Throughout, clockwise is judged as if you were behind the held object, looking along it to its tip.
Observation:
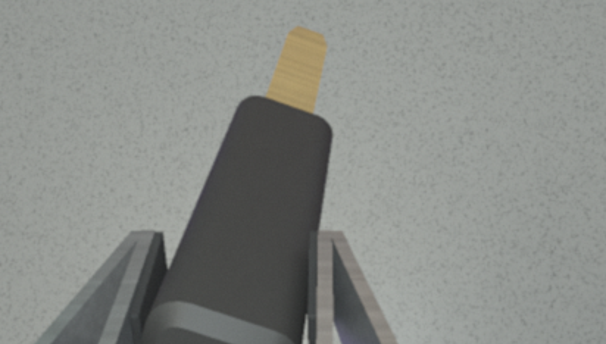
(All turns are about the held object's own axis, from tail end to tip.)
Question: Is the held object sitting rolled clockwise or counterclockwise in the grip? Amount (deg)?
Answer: Clockwise, 19 deg
